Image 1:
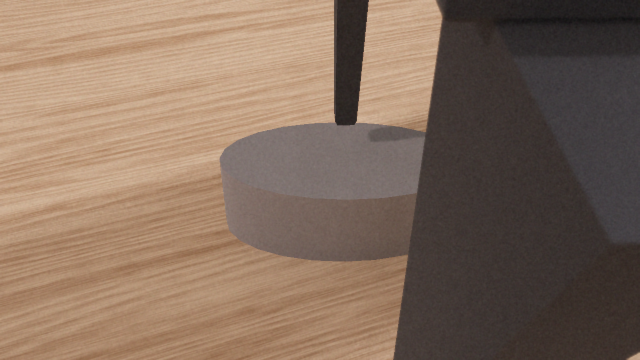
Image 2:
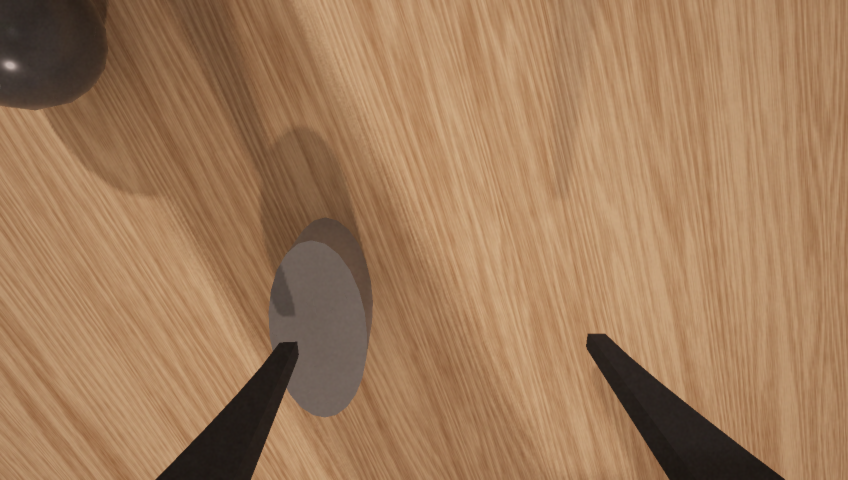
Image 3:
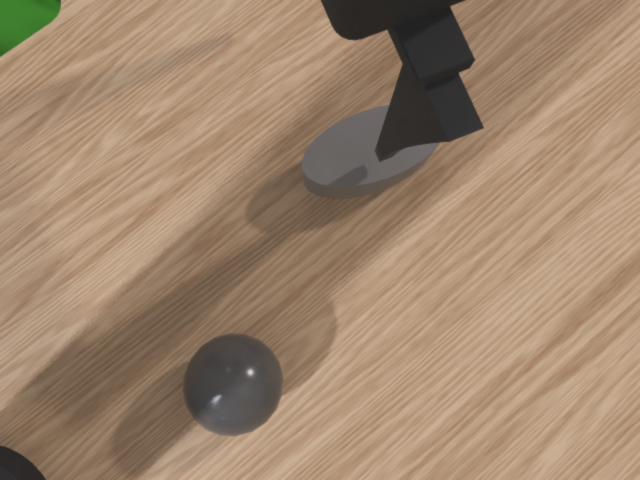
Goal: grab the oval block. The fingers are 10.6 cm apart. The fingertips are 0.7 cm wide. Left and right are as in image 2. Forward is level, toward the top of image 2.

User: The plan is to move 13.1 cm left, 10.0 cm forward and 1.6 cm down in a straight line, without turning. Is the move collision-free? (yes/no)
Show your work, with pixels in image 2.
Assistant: Path of the gripper's tip: (443, 343) to (31, 50)
Height above the table: 3.6 cm to 2.0 cm
Nothing is in the way.
Answer: yes
